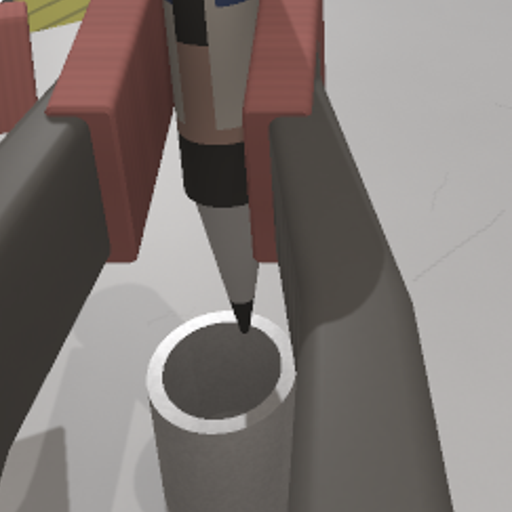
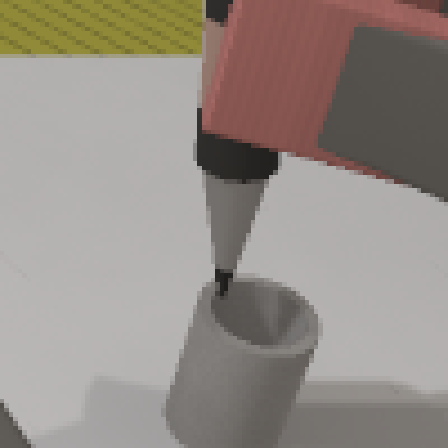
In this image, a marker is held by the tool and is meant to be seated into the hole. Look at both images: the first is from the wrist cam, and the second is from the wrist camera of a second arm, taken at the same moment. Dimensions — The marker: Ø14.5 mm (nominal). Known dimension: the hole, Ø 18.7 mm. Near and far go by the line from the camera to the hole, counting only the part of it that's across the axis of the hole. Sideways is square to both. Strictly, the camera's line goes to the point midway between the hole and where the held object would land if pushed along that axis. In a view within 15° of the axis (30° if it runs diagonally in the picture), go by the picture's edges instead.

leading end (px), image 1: (244, 330)
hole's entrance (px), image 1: (222, 368)
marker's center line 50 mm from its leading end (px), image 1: (219, 54)
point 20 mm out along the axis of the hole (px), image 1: (212, 275)
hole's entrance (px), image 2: (259, 314)
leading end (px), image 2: (221, 295)
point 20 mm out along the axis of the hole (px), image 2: (290, 221)
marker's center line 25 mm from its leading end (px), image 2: (235, 177)
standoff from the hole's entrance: 0 mm
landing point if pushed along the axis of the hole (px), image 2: (221, 296)
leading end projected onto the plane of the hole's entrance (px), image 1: (245, 331)

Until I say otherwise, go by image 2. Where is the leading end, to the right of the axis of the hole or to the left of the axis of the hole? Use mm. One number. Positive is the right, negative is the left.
-8

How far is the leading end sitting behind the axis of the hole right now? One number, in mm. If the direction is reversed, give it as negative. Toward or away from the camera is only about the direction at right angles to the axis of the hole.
+1

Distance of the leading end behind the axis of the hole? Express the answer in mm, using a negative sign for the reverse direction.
+1

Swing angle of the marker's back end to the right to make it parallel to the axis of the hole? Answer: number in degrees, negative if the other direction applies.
+8

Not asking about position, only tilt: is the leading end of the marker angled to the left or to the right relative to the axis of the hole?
right

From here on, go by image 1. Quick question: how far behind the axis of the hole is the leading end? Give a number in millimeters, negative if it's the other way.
+7

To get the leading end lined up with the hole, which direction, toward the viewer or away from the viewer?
toward
